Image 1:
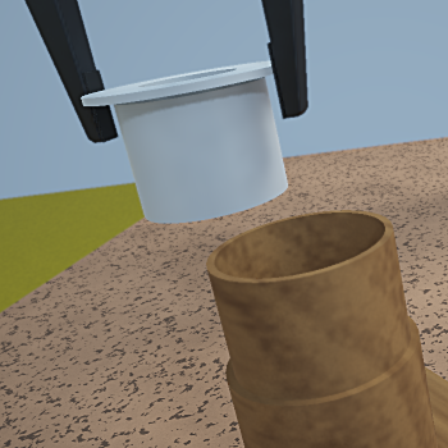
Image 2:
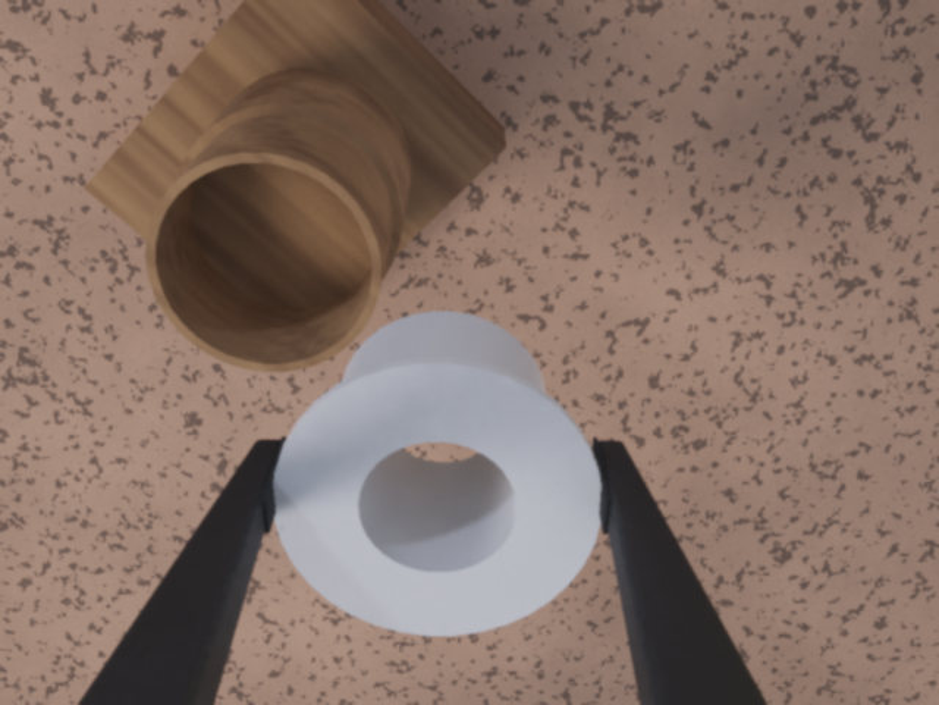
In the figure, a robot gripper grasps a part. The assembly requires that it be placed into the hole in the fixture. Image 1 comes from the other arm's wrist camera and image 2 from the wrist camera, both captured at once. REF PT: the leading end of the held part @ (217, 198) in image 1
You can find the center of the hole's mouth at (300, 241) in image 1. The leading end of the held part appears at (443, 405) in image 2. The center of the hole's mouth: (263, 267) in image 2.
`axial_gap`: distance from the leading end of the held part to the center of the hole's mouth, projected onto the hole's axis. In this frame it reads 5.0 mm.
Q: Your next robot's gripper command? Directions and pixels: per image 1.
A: Move the part 17.6 mm right and 38.1 mm closer to the camera. Then push it straight in.
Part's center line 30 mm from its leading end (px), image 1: (191, 91)
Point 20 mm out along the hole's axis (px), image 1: (282, 158)
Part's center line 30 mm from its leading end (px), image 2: (438, 495)
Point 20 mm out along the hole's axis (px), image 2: (242, 312)
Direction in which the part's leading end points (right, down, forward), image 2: [0.01, -0.45, 0.89]
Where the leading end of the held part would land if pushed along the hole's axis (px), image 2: (443, 392)
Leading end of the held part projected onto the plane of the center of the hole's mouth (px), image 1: (222, 215)

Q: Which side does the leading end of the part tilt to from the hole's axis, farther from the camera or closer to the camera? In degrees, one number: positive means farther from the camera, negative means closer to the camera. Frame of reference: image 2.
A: 0
